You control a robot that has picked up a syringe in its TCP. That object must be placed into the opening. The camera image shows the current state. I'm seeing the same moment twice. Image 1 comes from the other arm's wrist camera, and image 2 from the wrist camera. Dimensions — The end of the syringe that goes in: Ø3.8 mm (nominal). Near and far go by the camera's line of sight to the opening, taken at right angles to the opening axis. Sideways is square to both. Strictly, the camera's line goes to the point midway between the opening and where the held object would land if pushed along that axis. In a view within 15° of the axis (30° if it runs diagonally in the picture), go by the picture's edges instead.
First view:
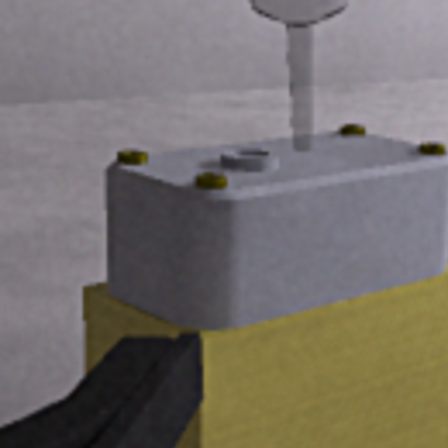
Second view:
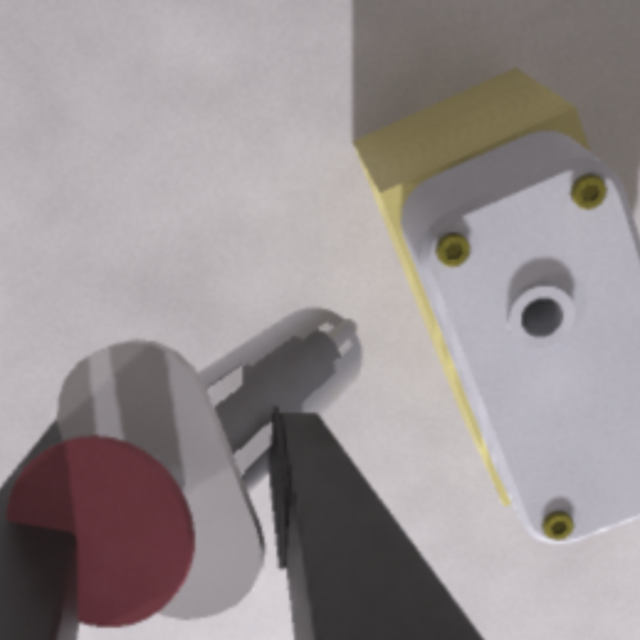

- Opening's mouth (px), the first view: (250, 153)
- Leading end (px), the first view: (303, 147)
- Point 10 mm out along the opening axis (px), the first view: (251, 95)
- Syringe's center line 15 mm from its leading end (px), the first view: (300, 54)
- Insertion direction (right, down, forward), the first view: [-0.05, 0.94, 0.33]
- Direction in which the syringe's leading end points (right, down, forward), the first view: [-0.01, 0.77, 0.63]
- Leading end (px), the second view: (347, 328)
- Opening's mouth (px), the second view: (542, 317)
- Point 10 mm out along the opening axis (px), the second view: (558, 339)
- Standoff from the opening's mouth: 0.007 m
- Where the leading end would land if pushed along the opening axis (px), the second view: (343, 313)
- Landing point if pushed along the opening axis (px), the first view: (301, 194)

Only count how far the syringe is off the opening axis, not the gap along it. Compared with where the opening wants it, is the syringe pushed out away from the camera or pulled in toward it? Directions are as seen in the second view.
Pulled in

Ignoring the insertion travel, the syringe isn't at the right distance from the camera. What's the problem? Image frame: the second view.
It's too close to the camera.

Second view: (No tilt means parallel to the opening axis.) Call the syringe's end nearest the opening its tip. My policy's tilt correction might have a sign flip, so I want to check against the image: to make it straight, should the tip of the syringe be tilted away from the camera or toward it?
The tip should be tilted toward the camera.

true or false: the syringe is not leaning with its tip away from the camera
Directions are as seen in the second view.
false

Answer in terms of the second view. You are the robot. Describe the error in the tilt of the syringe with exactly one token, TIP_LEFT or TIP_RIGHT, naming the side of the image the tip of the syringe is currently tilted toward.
TIP_RIGHT

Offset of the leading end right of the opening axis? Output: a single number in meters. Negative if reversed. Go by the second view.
-0.027

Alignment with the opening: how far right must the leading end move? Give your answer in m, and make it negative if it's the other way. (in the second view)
0.027
